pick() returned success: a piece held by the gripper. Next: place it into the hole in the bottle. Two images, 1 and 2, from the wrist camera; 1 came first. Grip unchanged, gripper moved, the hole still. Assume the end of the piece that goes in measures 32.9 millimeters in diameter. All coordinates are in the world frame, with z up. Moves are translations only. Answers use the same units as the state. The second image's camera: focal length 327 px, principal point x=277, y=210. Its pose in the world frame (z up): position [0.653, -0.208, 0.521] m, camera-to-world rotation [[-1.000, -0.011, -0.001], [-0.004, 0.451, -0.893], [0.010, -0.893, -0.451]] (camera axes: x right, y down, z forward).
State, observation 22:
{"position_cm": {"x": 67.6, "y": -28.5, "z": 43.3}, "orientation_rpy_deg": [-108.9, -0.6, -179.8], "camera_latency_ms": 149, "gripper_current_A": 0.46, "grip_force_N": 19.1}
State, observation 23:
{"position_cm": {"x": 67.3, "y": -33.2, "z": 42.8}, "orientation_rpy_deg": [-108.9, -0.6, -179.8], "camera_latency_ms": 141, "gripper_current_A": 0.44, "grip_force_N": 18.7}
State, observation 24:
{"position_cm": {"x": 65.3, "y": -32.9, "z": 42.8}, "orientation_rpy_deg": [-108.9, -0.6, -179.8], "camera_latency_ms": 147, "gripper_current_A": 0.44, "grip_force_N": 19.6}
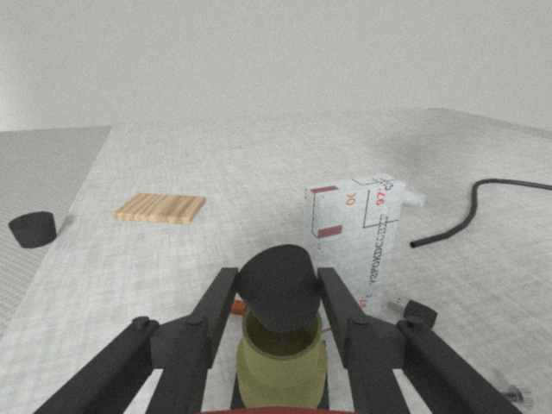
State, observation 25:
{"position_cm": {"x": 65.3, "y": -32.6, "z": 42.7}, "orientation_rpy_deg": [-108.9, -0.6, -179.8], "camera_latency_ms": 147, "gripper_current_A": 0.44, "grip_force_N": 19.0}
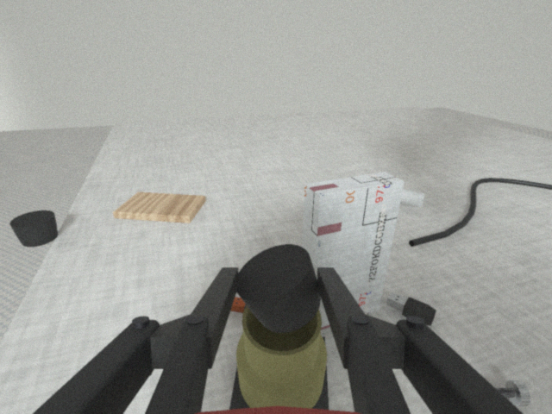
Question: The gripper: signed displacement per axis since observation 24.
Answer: {"x": 0.0, "y": 0.3, "z": -0.1}

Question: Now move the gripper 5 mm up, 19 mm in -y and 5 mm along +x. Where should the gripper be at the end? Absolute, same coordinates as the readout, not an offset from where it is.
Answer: {"x": 65.8, "y": -34.5, "z": 43.2}

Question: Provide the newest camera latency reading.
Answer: 147 ms
